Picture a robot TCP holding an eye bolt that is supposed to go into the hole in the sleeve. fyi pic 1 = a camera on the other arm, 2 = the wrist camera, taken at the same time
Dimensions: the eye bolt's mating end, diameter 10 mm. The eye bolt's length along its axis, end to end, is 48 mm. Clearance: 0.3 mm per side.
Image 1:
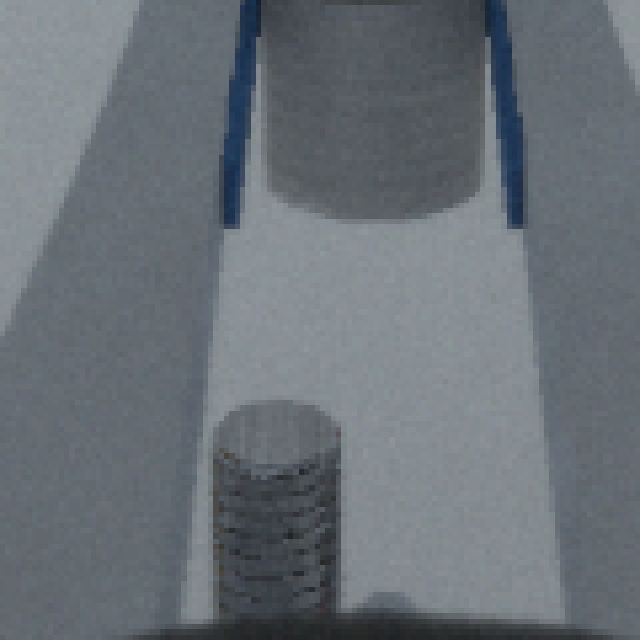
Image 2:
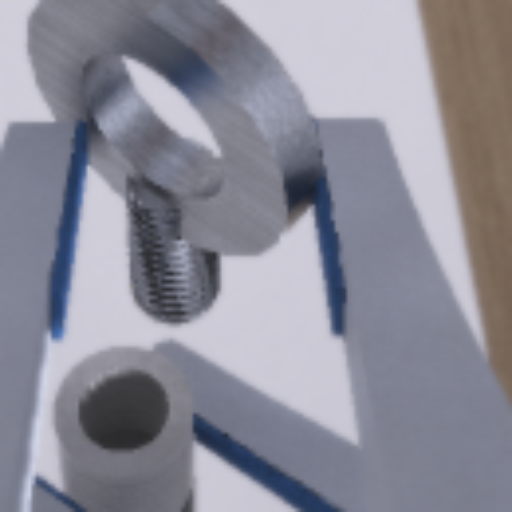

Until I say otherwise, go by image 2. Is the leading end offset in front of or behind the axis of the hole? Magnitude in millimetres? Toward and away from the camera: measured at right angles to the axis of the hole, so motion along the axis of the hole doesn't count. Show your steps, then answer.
Image 2: leading end at (175, 287), hole at (123, 409)
Image 1: leading end at (275, 431), hole at (373, 174)
Let g be the gap along the axis, d the offset away from image 2's camera, and s the offset to the right in image 2
s ≈ 6.5 mm
In image 2 it looks 12.3 mm out along the axis: 0.47 g + 0.88 d - 0.03 s = 12.3
In image 1 it looks 18.5 mm out along the axis: 0.92 g - 0.27 d + 0.3 s = 18.5
Solving: g = 19.2 mm, d = 4.0 mm
Answer: Behind, 4.0 mm
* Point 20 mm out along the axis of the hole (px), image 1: (373, 425)
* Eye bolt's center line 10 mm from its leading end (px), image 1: (276, 554)
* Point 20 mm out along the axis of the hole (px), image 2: (117, 317)
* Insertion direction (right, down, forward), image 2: [-0.01, 0.71, 0.70]
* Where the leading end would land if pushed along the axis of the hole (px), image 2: (177, 375)
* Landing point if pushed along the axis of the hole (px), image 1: (273, 187)
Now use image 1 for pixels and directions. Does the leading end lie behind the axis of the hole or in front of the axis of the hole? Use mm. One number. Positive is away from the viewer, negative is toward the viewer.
-2.1
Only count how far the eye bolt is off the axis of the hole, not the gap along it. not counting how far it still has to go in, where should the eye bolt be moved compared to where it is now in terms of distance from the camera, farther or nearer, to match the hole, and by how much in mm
farther, 2.1 mm
